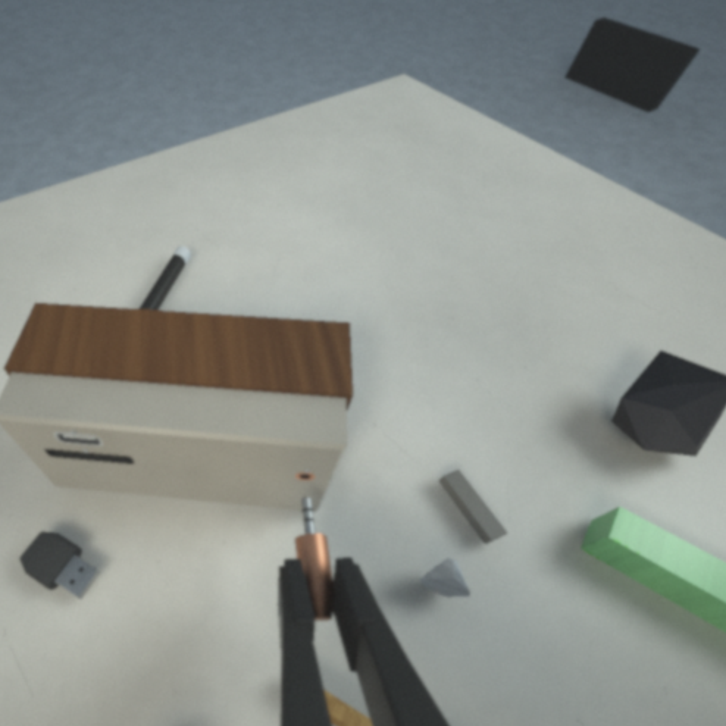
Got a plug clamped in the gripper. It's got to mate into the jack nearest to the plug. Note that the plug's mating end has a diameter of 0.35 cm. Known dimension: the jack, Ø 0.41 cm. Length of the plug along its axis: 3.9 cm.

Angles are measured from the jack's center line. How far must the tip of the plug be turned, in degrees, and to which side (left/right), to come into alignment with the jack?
7 degrees, right
